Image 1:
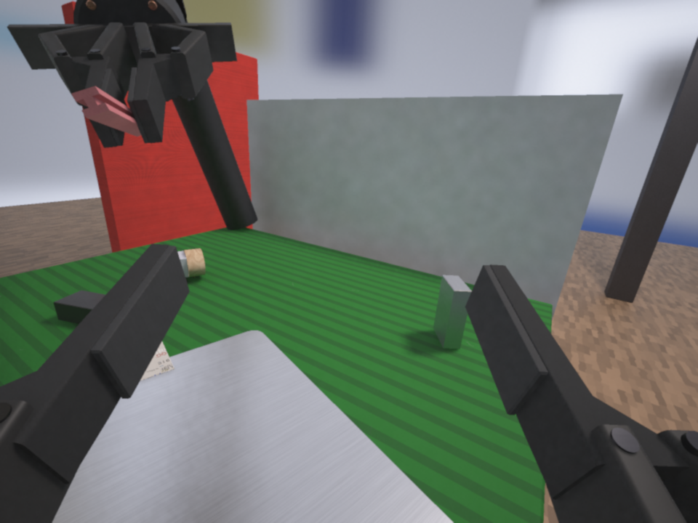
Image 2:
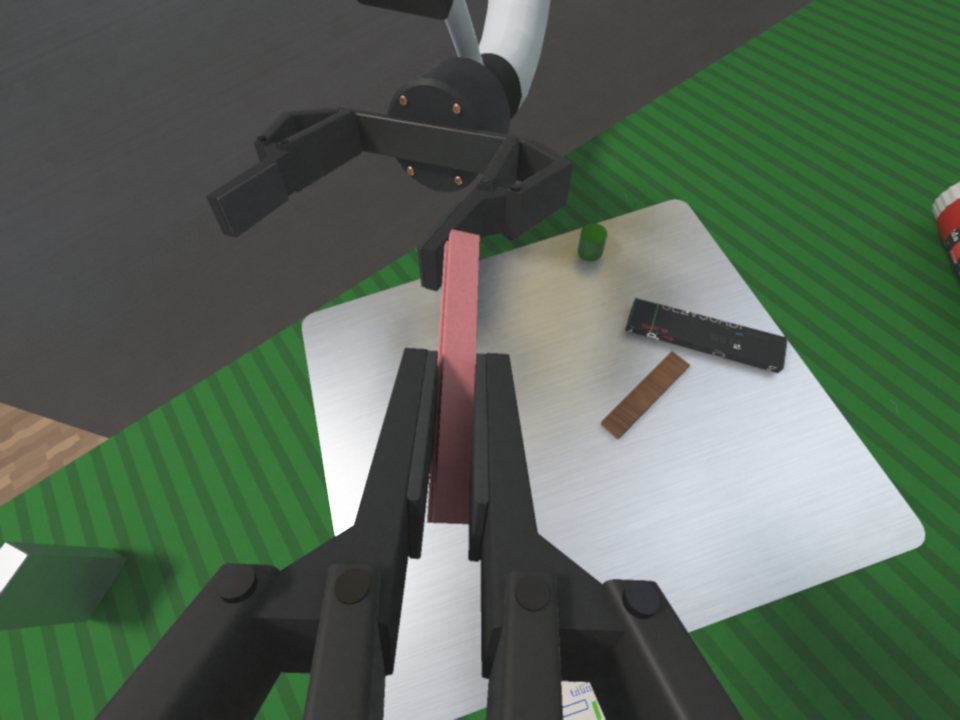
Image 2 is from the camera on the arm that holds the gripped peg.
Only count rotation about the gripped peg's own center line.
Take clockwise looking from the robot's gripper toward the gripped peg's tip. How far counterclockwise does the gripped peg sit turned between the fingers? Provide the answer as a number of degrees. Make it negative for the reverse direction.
-14
